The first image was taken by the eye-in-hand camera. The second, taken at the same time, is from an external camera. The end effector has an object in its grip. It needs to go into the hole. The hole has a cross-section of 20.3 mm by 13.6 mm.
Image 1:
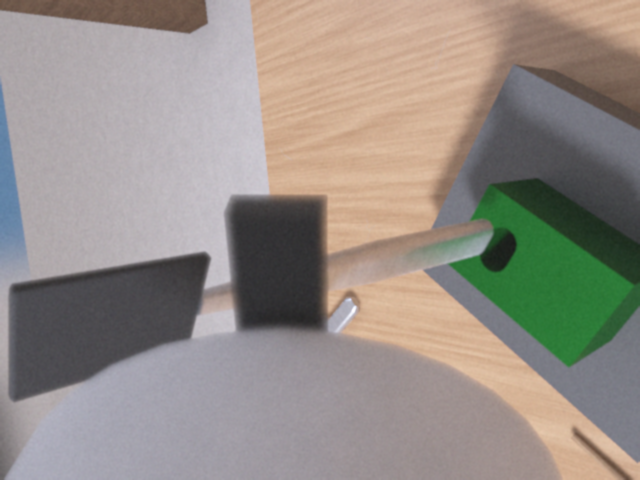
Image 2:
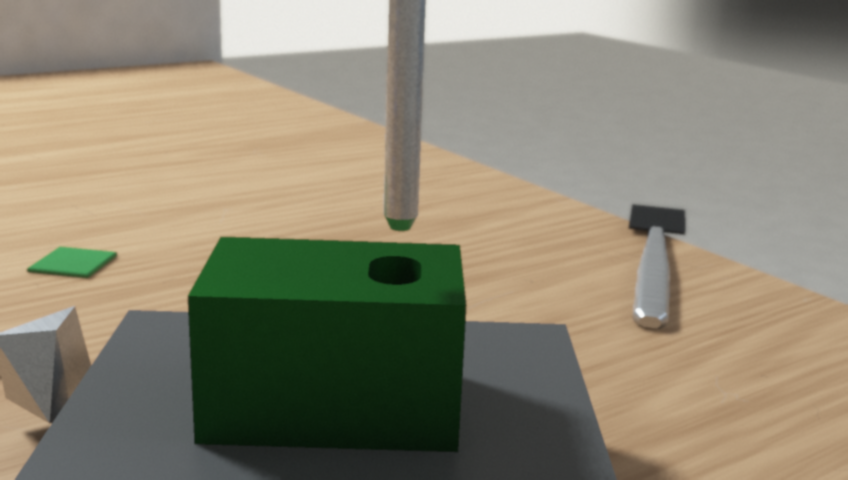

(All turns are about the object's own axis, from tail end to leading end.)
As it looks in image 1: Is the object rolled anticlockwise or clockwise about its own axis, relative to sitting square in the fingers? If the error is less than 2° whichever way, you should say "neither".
Clockwise
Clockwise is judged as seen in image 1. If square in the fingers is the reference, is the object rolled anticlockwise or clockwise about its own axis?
Clockwise
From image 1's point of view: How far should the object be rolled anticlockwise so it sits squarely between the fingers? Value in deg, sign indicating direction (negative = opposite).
16
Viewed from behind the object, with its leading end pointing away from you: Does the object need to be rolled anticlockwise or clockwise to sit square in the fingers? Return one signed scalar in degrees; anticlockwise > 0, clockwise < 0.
16
